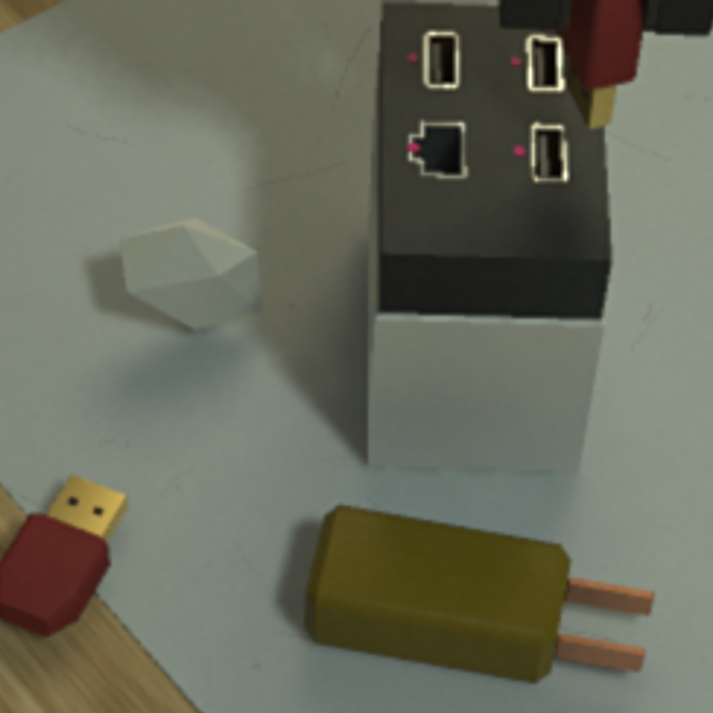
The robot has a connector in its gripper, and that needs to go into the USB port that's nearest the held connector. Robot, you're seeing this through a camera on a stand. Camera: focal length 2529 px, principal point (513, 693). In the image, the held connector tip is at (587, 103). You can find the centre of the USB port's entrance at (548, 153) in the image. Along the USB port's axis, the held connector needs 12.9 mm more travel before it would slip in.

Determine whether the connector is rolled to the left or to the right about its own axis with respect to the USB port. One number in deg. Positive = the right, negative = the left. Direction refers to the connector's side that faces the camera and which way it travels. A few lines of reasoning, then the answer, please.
Across its tip, its midline runs from (575, 105) to (599, 100)
Matched to the USB port, that would run from (575, 102) to (600, 103)
So it's rolled about 19° to the right
=> 19
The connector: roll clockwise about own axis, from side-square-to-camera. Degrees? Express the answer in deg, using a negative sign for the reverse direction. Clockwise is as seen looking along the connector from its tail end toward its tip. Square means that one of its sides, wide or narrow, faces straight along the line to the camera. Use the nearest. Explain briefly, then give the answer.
Across its tip, its midline runs from (575, 105) to (599, 100)
Square to the camera, that would run from (575, 101) to (600, 105)
So it's rolled about 27° anticlockwise
=> -27
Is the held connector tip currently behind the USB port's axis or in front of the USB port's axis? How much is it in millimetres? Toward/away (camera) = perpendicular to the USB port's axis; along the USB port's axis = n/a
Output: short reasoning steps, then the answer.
Tip at (587, 103), USB port at (548, 153)
Gap along the axis ≈ 12.9 mm
Pushed straight in, it lands at (580, 153)
Its miss has a component of 4.3 px away from the viewer
Scale that way ≈ 4.12 px/mm
Offset = 4.3 / 4.12 = 1.0 mm
=> Behind, 1.0 mm
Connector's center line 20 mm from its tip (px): (600, 20)
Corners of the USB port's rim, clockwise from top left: (533, 126), (561, 127), (564, 180), (535, 179)
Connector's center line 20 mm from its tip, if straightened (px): (600, 20)
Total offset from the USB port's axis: 5.8 mm
